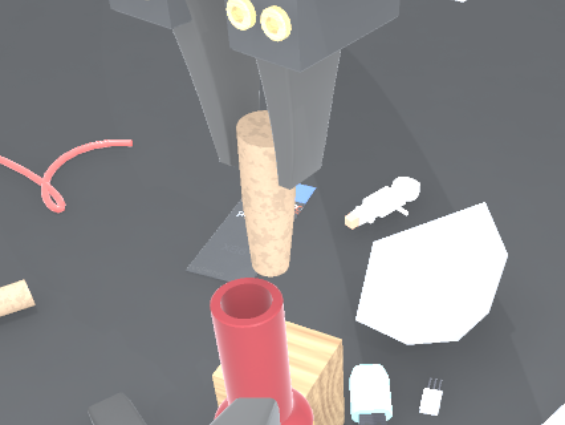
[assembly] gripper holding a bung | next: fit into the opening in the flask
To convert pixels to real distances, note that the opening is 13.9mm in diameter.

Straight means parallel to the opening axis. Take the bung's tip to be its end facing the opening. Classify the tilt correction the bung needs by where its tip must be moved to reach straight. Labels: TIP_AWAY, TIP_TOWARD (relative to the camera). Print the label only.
TIP_TOWARD

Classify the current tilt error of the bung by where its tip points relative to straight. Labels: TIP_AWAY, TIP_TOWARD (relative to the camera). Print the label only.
TIP_AWAY

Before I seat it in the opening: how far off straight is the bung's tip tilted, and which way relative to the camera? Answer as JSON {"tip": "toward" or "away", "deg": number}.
{"tip": "away", "deg": 5}

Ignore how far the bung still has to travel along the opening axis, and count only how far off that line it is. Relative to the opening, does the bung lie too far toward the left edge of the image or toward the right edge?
It lies too far toward the right edge.

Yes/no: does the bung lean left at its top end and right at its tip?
no

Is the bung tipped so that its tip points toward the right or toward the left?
Its tip points toward the left.

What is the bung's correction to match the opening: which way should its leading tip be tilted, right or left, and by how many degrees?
Right, 3 degrees

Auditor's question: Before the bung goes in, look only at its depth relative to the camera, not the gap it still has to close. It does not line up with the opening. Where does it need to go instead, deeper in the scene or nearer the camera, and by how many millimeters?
Nearer the camera, 7 mm

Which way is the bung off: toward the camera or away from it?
Away from the camera, 7 mm.

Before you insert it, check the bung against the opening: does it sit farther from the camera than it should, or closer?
Farther
